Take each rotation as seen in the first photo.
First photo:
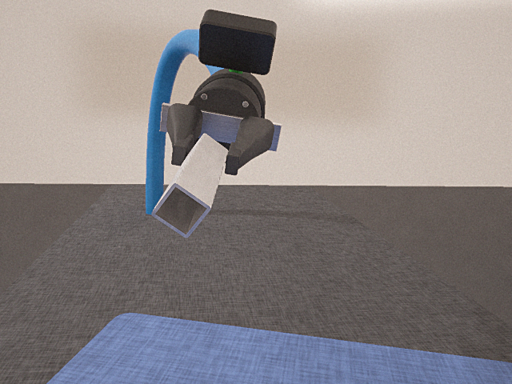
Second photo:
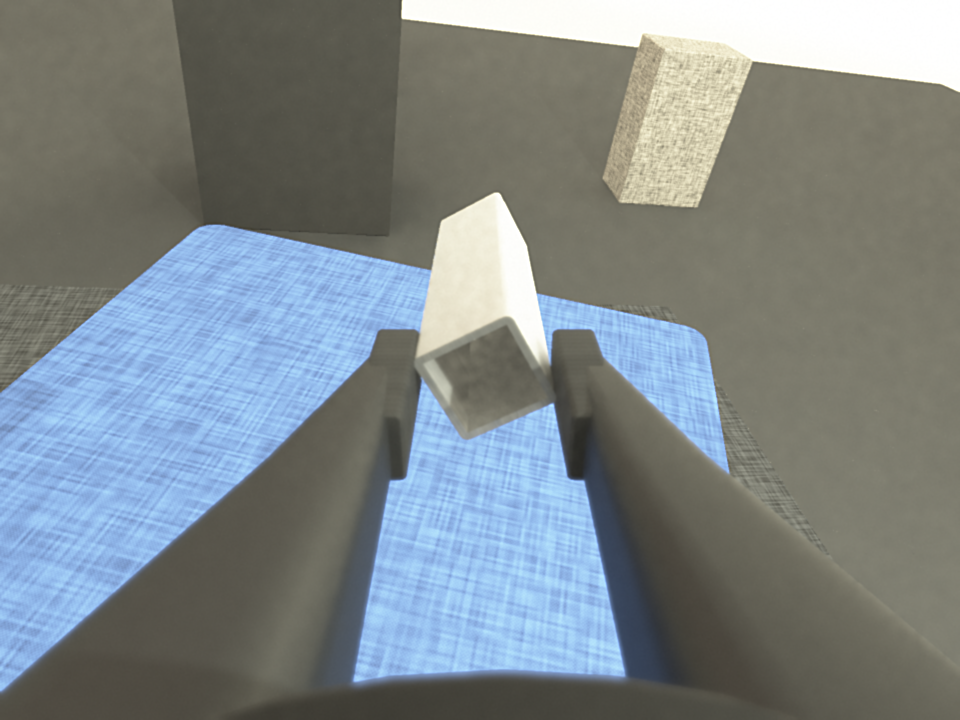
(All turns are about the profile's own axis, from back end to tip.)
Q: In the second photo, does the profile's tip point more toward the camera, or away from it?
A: Away
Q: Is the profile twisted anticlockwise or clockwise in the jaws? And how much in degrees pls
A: Clockwise, 28°
